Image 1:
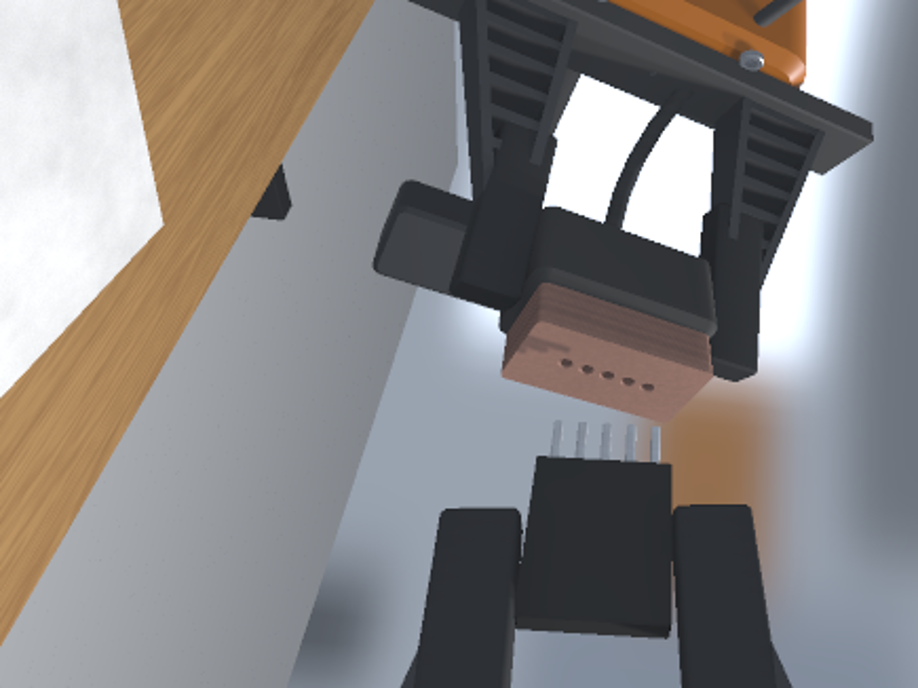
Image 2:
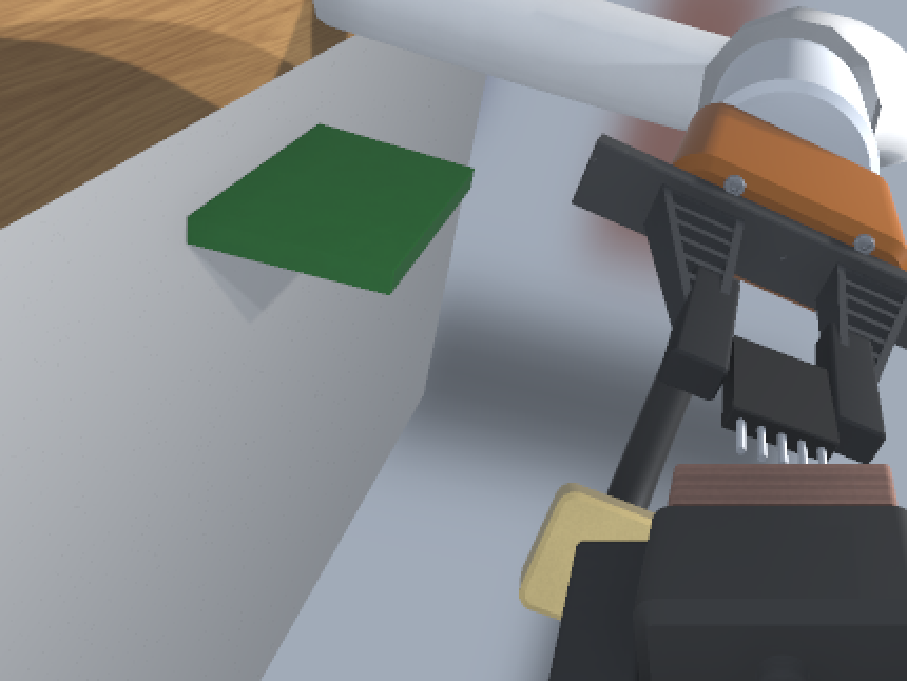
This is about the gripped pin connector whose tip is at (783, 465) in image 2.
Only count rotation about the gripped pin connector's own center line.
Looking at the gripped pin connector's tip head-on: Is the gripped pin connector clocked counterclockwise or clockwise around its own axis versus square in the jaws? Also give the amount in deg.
0 deg
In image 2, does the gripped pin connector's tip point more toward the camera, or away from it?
toward
